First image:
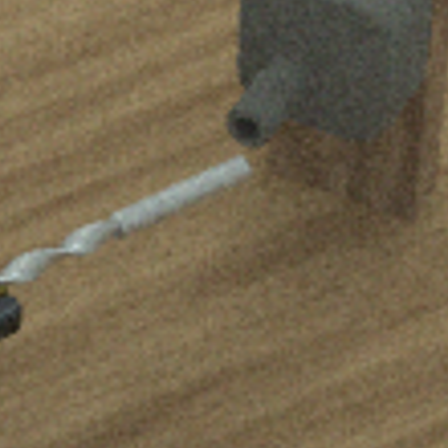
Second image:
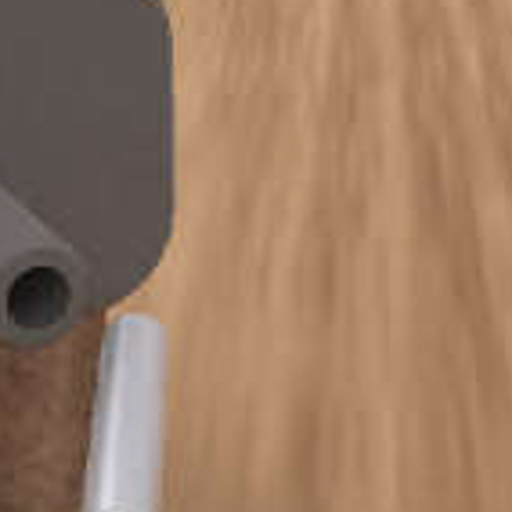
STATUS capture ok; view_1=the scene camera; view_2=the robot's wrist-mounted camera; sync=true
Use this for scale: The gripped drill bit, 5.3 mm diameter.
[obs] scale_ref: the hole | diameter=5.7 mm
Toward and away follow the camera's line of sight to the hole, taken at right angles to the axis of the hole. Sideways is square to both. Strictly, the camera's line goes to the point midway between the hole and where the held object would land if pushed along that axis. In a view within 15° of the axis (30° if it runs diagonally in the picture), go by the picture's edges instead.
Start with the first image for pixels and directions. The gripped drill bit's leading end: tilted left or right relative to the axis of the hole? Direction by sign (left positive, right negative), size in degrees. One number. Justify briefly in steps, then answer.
Leading end at (245, 167)
50 mm back along its center line: (28, 267)
If it were straight, that would be at (121, 326)
The difference has a component of 109.8 px left
At about 5.49 px/mm, that's 109.8 / 5.49 = 20.0 mm
Its tail end leans asin(20.0 / 50) = 24° that way, so its leading end points right
Answer: -24

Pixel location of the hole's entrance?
(246, 129)

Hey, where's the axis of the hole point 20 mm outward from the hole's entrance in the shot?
(199, 187)

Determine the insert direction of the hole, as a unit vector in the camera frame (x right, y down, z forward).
[0.44, -0.52, 0.74]

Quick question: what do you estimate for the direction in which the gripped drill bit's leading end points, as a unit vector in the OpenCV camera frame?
[0.79, -0.33, 0.51]

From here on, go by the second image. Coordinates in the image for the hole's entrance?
(38, 298)

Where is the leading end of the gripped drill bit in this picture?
(136, 341)

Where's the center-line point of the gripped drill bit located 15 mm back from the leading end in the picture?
(128, 429)

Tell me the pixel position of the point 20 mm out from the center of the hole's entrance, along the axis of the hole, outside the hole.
(138, 396)

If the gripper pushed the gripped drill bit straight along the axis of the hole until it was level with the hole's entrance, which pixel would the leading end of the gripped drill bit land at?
(89, 298)

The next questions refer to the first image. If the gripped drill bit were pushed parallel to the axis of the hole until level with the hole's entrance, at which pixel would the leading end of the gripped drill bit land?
(266, 139)

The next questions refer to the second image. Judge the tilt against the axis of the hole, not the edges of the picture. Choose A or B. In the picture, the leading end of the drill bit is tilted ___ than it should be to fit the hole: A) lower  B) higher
B

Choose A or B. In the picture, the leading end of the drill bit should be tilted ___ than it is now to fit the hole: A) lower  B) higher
A

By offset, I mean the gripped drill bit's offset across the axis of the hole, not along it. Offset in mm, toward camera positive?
-3.6 mm

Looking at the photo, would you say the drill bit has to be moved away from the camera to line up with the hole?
No
